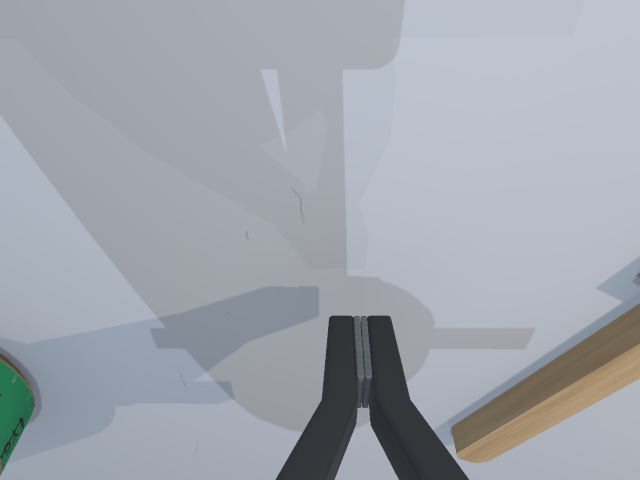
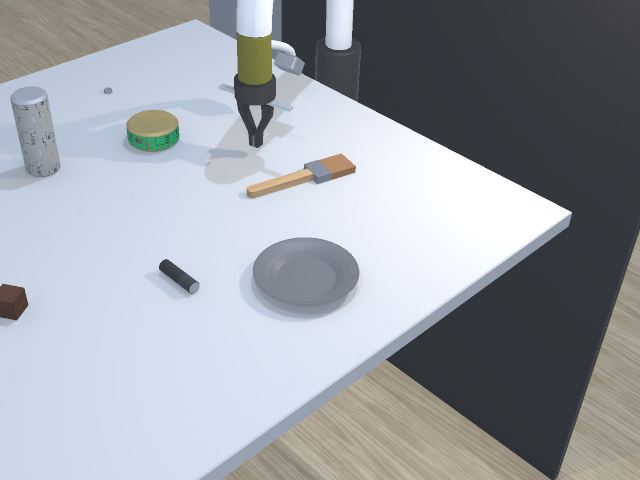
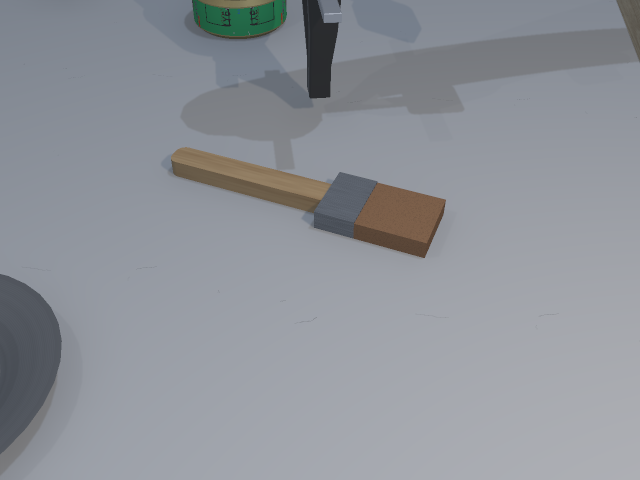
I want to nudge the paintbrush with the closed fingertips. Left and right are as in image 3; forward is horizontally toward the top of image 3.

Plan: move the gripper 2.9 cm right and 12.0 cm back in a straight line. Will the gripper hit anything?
No.
